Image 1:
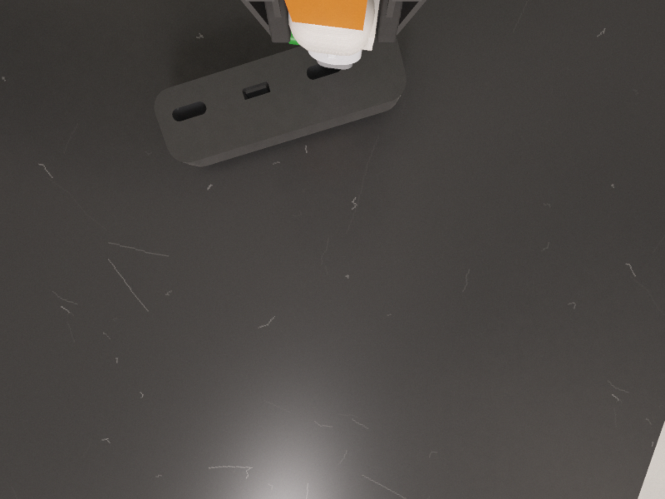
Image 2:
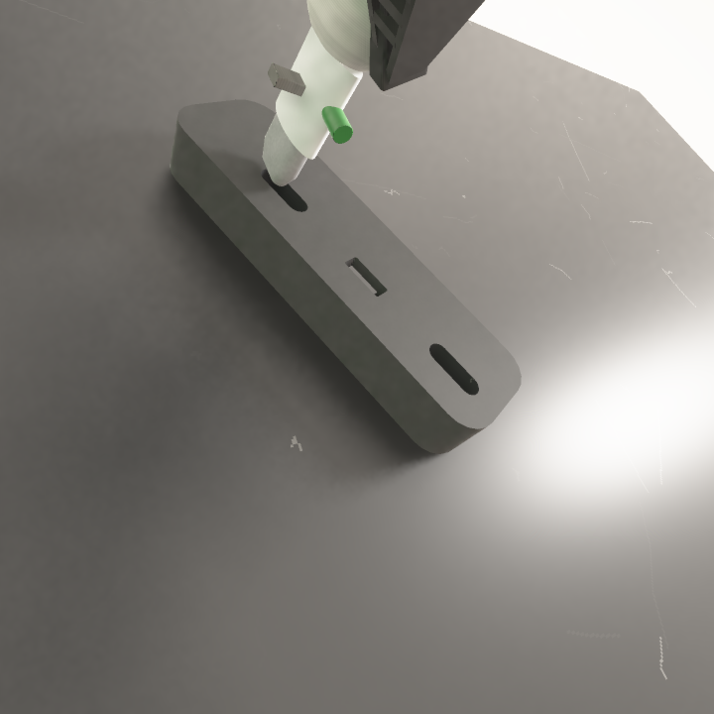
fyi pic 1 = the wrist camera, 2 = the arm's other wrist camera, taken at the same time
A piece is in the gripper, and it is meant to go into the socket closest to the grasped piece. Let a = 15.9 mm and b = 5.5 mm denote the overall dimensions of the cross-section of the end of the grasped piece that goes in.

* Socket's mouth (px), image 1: (324, 69)
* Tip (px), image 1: (335, 63)
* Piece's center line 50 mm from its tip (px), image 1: (330, 6)
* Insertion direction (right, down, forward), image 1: [0.00, -0.14, 0.99]
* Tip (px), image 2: (273, 170)
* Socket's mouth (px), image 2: (284, 190)
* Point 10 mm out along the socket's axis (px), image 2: (296, 158)
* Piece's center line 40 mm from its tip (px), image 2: (353, 18)
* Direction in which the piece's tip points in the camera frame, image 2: [-0.53, 0.51, 0.68]
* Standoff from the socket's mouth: 2 mm
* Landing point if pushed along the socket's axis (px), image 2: (271, 176)
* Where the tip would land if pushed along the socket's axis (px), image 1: (335, 65)
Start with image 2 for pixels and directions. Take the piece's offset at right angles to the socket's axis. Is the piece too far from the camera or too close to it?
Too far from the camera, by 3 mm.
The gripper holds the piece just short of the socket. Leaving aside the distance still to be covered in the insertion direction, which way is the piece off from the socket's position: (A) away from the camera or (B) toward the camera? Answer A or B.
A
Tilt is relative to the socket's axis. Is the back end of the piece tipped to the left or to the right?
right
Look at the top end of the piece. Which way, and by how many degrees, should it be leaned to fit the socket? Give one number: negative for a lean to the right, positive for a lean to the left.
+7°
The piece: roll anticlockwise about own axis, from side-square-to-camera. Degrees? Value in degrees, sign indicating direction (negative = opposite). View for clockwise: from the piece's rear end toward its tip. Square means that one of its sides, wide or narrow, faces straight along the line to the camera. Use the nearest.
34
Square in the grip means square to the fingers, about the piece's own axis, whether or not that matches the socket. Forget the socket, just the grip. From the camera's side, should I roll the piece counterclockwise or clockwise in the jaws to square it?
counterclockwise
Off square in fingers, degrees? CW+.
+7°
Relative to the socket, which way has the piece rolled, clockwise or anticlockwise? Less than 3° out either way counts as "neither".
Clockwise
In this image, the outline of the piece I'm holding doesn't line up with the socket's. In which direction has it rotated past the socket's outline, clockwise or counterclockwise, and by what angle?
Clockwise, 23°.
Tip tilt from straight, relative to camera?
3° toward the camera.
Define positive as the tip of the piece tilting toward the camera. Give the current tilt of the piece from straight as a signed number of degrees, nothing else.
3
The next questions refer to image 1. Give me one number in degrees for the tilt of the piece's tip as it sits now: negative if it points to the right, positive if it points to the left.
-2°
